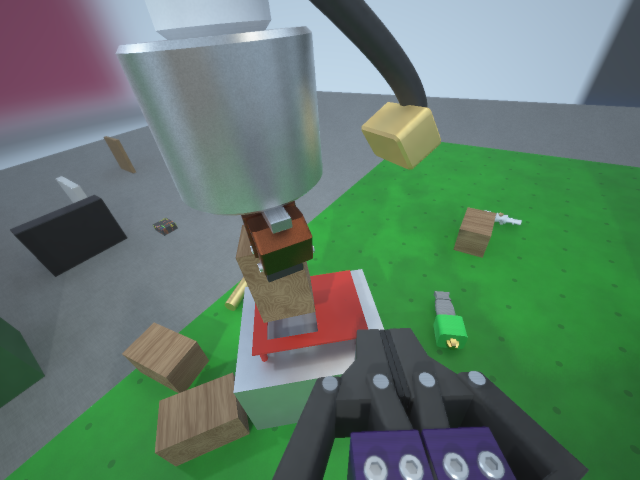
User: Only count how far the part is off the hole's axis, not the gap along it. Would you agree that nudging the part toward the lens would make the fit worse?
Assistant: No

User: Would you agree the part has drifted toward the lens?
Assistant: No

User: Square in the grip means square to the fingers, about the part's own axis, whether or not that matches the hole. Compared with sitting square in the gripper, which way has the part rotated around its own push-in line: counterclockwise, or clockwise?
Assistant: It has rotated clockwise, by 17 degrees.

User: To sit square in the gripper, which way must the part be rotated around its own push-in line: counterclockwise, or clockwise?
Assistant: It must be rotated counterclockwise, by 17 degrees.

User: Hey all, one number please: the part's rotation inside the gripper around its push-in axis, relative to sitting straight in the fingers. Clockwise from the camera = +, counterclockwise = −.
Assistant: 17°

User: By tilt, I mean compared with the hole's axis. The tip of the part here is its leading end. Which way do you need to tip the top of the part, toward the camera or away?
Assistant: toward

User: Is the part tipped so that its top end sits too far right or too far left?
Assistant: left
